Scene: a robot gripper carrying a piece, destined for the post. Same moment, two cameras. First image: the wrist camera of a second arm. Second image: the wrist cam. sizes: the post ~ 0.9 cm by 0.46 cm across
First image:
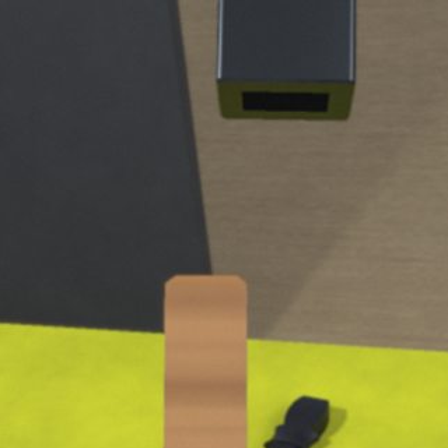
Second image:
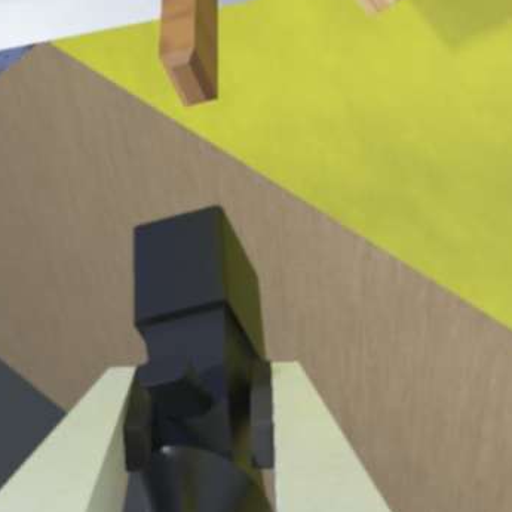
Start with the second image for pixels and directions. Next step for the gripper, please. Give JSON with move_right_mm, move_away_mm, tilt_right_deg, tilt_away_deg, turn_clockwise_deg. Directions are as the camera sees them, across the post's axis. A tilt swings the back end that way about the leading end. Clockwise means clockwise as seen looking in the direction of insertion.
{"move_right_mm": -1.5, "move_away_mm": -8.9, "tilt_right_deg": -3, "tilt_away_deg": 0, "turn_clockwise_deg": 0}
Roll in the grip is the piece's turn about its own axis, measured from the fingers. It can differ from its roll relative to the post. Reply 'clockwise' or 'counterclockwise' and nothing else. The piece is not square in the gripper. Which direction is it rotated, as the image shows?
counterclockwise
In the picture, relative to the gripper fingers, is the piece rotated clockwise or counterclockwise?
It's rotated counterclockwise.
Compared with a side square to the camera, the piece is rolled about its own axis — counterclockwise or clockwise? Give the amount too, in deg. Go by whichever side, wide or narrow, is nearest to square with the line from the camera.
17.7° counterclockwise
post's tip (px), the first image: (207, 277)
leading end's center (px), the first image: (285, 102)
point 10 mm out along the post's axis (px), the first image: (207, 191)
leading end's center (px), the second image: (197, 252)
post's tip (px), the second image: (188, 84)
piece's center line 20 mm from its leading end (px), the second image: (204, 395)
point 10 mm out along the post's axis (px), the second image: (187, 141)
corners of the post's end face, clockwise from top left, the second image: (170, 67), (188, 62), (206, 101), (189, 105)
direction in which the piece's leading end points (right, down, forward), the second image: [-0.06, -0.76, 0.65]
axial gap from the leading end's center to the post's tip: 20 mm
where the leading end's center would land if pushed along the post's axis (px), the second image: (199, 135)
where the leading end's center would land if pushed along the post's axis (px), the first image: (285, 274)
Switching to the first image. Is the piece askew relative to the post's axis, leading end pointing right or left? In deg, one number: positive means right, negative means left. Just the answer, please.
-1.2
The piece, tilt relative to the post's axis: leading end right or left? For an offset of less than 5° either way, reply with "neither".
neither
